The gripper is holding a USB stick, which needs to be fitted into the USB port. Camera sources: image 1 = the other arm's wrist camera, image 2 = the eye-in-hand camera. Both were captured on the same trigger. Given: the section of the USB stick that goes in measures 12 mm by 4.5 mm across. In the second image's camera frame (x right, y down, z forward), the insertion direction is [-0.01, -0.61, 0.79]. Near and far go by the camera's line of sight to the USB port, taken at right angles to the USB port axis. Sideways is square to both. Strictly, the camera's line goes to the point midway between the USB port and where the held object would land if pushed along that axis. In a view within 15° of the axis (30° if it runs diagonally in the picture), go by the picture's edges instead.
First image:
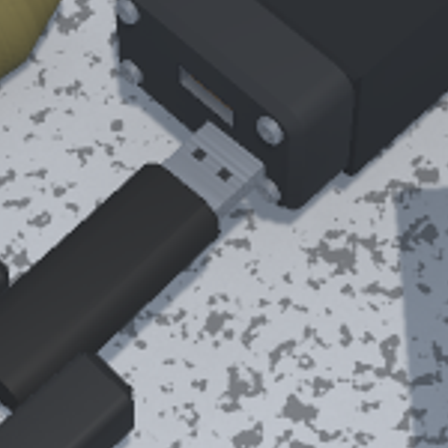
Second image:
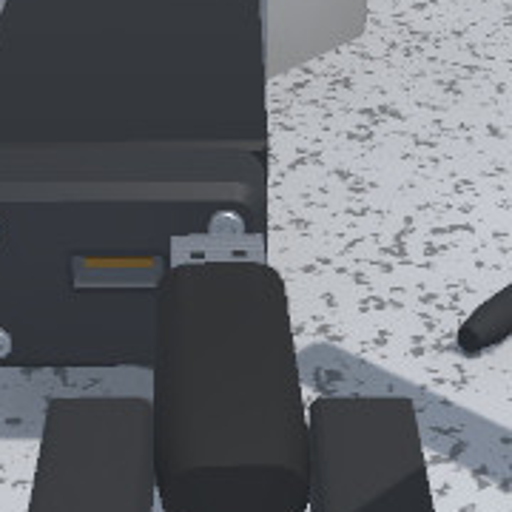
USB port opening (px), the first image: [206, 96]
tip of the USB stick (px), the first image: [236, 149]
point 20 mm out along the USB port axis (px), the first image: [117, 170]
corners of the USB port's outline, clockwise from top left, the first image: [179, 65], [233, 110], [232, 127], [180, 82]
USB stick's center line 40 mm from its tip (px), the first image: [54, 318]
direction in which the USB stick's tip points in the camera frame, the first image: [0.68, -0.55, 0.48]
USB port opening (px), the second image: [118, 271]
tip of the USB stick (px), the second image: [216, 249]
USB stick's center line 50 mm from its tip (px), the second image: [233, 480]
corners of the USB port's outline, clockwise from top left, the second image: [71, 255], [162, 255], [163, 287], [74, 287]
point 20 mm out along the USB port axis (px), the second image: [107, 348]
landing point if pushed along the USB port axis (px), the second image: [217, 225]
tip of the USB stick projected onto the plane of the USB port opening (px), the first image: [266, 123]
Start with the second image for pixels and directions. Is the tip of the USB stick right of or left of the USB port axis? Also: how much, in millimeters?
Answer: right, 13 mm
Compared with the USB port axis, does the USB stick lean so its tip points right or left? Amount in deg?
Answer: left, 2.3°
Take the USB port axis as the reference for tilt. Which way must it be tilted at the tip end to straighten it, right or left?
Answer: right
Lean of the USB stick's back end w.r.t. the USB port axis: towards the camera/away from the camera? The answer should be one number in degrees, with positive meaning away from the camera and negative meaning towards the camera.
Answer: -0.4
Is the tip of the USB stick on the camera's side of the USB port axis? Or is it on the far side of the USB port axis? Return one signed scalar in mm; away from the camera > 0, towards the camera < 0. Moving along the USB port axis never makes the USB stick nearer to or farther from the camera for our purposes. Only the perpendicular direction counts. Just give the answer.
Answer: -8
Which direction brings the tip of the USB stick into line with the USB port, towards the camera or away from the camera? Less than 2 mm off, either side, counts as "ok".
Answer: away
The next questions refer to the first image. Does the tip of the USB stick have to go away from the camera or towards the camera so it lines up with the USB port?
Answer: away
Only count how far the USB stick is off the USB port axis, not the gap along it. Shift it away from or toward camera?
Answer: Away
